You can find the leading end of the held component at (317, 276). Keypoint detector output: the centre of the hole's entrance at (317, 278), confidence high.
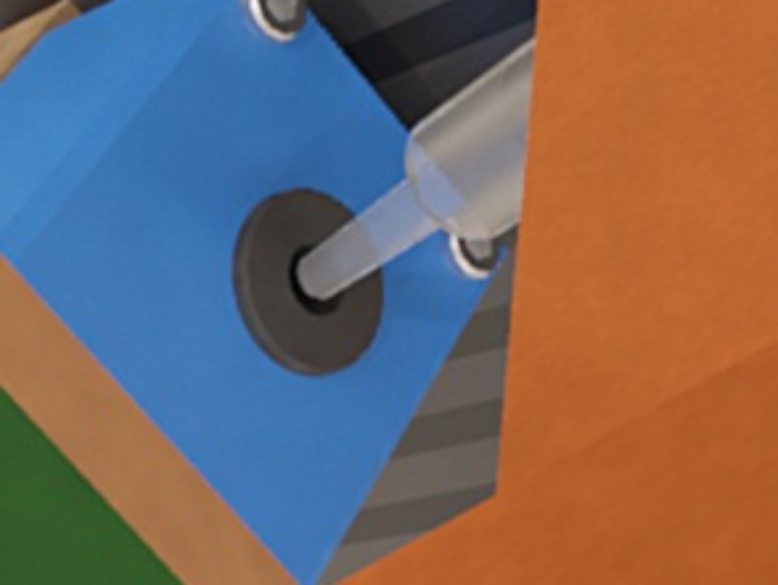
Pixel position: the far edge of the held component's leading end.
(335, 270)
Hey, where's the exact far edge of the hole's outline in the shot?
(343, 270)
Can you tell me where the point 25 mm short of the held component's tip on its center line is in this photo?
(476, 166)
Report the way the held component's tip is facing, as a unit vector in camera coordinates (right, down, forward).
[-0.52, 0.48, 0.71]
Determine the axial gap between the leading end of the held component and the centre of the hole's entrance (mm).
2.1 mm
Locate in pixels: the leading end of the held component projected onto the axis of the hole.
(333, 274)
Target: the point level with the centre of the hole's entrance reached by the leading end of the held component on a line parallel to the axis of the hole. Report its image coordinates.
(302, 280)
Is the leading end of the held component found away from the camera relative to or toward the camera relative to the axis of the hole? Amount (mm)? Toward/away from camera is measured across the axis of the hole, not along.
toward, 1.8 mm
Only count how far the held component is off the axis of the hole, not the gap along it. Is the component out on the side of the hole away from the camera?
No
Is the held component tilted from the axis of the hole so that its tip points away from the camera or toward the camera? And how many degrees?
away, 7°
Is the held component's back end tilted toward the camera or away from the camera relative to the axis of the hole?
toward
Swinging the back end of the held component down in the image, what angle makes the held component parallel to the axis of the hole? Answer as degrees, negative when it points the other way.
11
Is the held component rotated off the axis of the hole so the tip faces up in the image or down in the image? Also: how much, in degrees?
down, 11°
